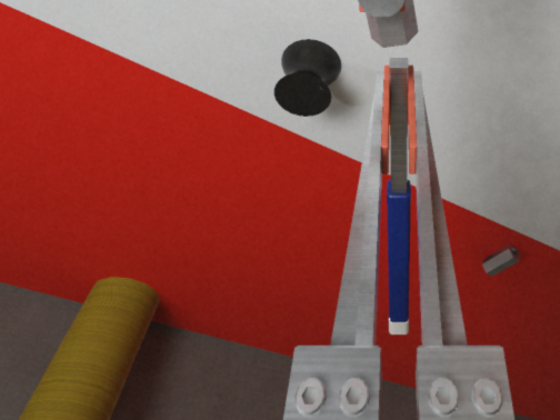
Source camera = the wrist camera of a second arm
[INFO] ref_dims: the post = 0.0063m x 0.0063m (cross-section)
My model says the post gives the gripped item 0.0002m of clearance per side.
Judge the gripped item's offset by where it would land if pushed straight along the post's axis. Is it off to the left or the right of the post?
left
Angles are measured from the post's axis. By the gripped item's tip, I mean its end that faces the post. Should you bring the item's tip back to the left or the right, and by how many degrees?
The left, 9°
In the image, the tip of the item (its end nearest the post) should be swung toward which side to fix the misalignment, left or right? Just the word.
left
